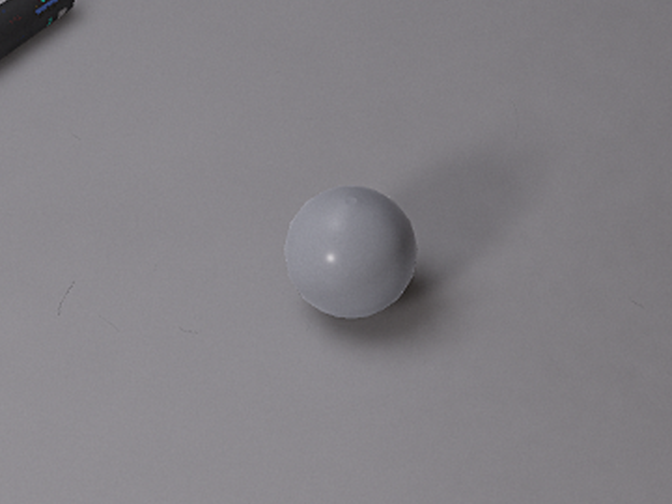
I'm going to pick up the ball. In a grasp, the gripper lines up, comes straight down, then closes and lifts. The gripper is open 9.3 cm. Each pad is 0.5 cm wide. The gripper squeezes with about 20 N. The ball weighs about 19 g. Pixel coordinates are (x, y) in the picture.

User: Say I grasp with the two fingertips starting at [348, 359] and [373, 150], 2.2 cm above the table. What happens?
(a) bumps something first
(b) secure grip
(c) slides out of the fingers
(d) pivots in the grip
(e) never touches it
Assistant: b
